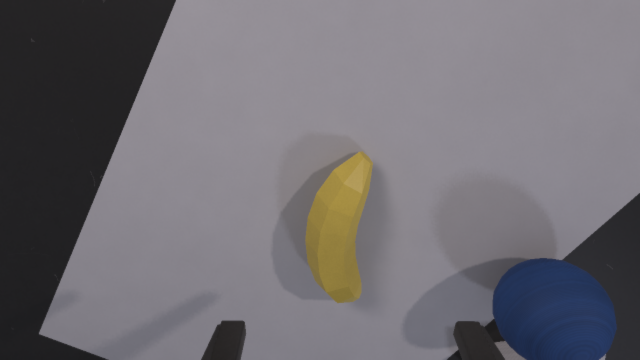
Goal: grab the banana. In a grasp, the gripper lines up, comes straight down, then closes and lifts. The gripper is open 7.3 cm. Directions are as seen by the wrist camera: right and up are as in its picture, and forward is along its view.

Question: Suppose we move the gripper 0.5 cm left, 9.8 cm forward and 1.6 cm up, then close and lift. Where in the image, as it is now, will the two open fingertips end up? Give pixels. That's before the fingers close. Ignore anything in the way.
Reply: [268, 238] and [389, 238]

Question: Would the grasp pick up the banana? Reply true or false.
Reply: true
